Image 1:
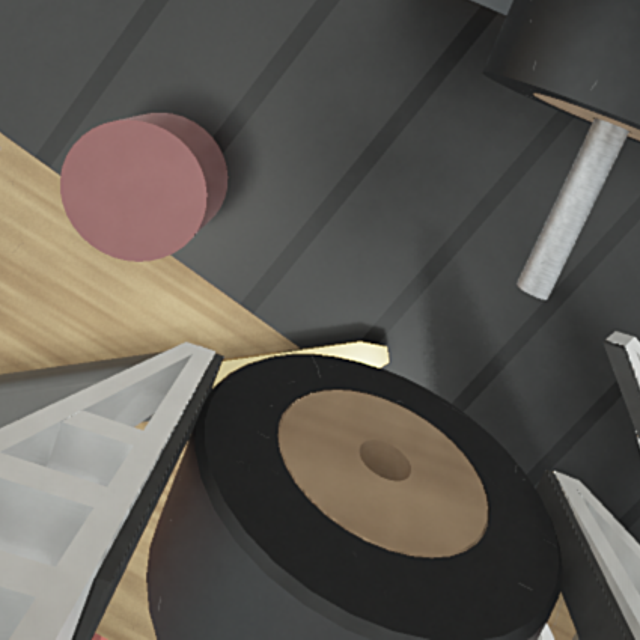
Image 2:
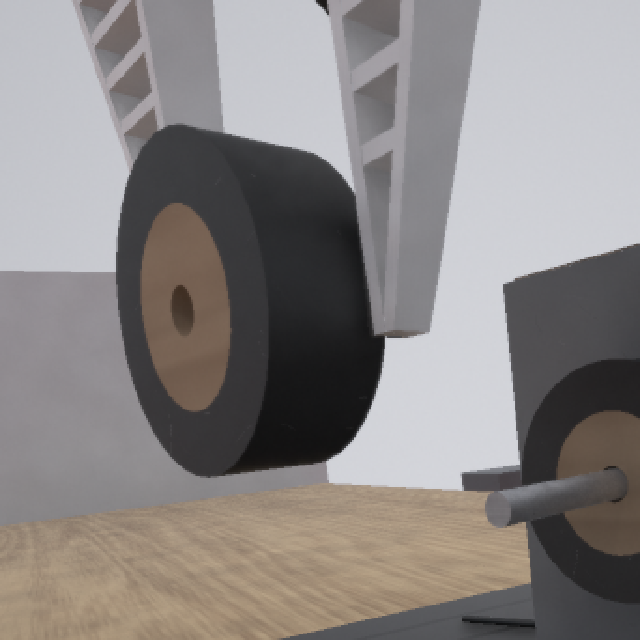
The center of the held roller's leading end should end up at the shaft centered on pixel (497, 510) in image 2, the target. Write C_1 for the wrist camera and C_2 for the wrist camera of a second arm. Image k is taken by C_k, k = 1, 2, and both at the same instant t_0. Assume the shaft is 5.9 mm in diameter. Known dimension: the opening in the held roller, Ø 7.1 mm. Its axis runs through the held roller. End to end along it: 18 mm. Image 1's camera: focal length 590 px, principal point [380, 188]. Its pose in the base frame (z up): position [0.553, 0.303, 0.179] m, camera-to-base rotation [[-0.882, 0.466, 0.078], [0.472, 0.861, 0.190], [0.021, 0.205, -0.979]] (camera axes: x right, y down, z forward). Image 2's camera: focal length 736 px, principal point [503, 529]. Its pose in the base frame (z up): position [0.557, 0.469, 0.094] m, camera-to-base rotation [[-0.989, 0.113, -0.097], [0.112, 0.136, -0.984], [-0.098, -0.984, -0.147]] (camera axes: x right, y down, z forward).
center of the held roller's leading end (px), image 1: [385, 459]
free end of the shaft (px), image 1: [532, 290]
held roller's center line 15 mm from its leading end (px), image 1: [341, 555]
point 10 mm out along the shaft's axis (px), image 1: [509, 338]
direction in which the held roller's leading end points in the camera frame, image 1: [0.38, -0.91, -0.18]
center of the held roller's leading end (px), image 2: [297, 315]
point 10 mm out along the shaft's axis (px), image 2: [452, 520]
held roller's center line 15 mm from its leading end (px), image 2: [205, 312]
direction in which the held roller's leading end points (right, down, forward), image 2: [0.69, -0.17, 0.70]
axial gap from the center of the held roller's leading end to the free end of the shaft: 18.3 mm
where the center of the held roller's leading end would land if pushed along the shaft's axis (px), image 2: [389, 318]
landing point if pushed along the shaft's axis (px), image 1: [443, 333]

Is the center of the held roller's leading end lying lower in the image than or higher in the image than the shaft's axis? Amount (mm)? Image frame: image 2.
higher, 33.3 mm

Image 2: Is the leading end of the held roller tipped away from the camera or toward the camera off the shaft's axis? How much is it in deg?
0°

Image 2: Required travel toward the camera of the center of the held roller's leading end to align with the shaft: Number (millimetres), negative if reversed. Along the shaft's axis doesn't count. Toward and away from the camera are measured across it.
23.0

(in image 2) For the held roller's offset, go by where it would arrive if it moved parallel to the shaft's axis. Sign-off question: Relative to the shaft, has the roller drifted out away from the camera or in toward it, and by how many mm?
Out away from the camera, 23.0 mm

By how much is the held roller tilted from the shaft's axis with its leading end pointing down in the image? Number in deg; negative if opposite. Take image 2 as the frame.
0
